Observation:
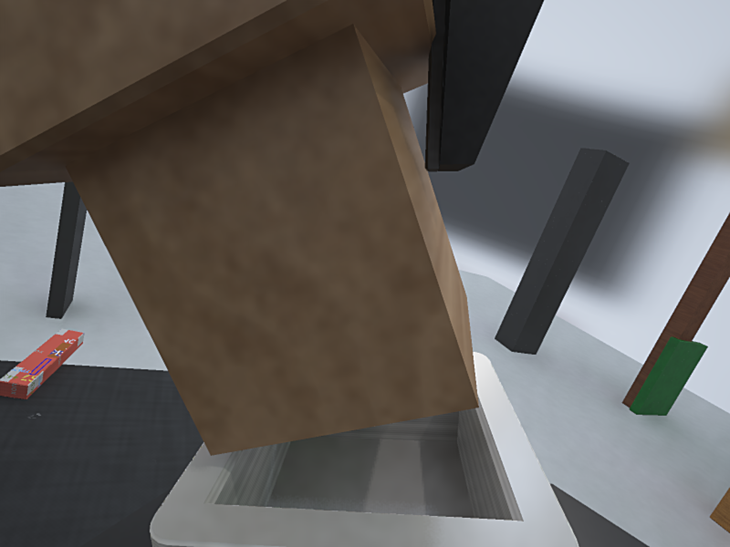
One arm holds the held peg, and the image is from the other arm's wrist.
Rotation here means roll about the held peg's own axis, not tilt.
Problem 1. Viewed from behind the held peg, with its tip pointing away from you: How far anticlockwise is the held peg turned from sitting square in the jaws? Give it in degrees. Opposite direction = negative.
-7
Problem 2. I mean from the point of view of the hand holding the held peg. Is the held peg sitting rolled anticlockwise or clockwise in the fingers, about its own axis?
clockwise
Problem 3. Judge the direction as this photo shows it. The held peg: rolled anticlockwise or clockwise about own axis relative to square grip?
clockwise
